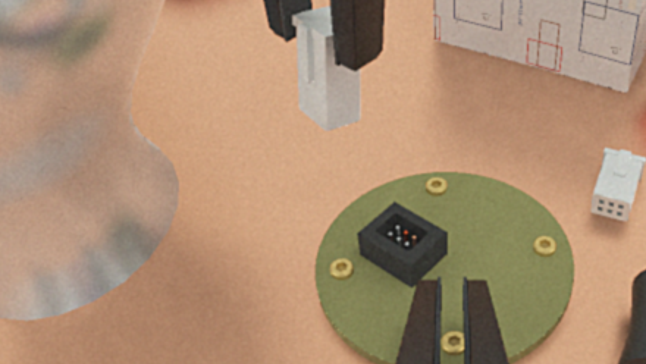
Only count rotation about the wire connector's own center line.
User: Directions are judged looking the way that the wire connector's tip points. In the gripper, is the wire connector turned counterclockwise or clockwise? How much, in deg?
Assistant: clockwise, 14°
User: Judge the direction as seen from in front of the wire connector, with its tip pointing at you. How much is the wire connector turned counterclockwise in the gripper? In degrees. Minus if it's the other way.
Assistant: 14
